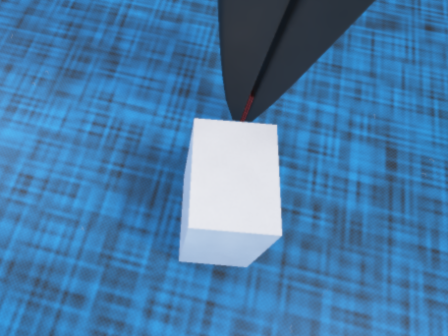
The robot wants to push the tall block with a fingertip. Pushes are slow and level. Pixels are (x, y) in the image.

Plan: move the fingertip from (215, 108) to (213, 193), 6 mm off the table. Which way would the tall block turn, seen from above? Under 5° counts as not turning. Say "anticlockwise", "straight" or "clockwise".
straight
